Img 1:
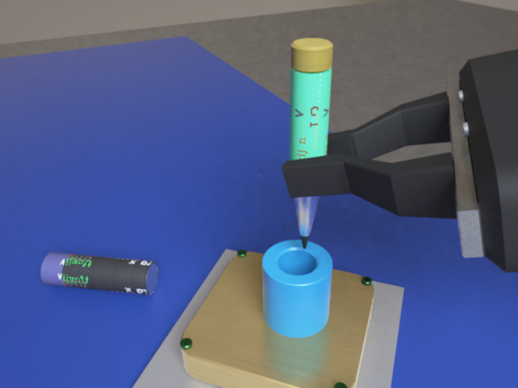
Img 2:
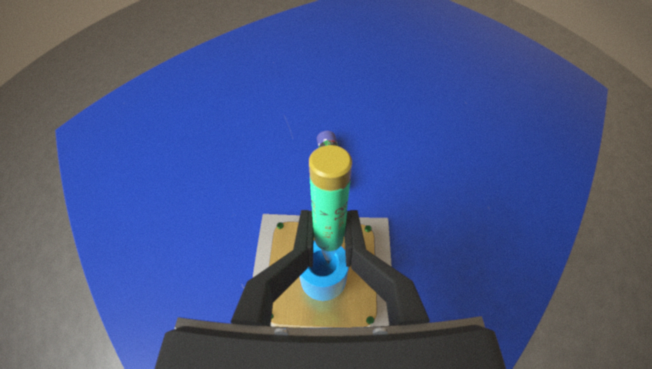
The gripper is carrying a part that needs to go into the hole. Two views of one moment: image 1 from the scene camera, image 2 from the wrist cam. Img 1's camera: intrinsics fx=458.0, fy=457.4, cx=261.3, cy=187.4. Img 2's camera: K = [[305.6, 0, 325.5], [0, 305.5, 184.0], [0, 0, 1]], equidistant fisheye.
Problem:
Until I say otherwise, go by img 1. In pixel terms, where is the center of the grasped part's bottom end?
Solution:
(304, 247)
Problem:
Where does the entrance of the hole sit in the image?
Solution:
(297, 260)
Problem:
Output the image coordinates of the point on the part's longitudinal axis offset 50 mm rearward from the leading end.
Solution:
(307, 158)
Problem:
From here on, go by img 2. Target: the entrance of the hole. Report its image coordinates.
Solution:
(323, 262)
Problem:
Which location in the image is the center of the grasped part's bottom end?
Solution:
(328, 262)
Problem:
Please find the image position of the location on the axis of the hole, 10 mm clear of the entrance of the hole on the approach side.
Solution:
(322, 256)
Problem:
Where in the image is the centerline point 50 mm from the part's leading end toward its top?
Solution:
(329, 225)
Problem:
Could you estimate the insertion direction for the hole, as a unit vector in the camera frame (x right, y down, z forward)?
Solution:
[0.00, 0.60, 0.80]
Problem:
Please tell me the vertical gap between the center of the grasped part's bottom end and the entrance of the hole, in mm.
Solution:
6.0 mm
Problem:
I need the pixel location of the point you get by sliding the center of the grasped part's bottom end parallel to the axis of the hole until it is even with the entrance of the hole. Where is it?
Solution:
(328, 265)
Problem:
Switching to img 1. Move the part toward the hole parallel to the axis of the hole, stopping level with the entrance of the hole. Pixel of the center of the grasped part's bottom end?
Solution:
(304, 257)
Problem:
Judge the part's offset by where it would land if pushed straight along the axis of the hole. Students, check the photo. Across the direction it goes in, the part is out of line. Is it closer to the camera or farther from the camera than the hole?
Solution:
Farther
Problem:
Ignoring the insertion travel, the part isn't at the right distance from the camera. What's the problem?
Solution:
It's too far from the camera.
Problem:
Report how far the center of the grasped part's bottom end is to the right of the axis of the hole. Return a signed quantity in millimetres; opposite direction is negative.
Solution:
3.4
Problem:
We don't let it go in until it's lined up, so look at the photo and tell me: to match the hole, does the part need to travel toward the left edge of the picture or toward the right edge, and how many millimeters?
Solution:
Toward the left edge, 3.4 mm
